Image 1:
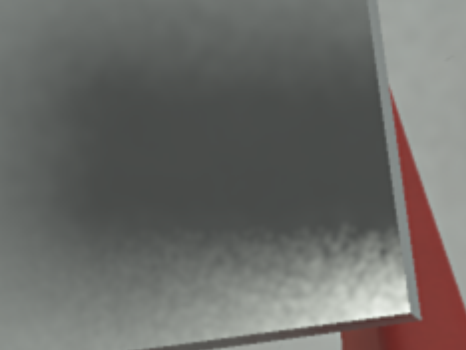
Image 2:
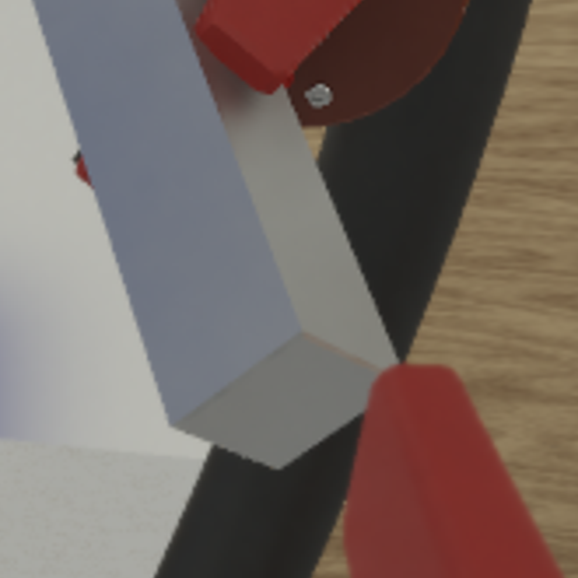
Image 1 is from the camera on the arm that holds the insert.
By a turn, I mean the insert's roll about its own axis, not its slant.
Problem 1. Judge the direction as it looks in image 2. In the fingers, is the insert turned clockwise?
yes
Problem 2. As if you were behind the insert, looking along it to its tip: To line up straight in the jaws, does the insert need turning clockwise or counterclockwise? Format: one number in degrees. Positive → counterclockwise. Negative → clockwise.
-9.8
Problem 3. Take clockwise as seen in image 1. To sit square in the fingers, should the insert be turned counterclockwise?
no
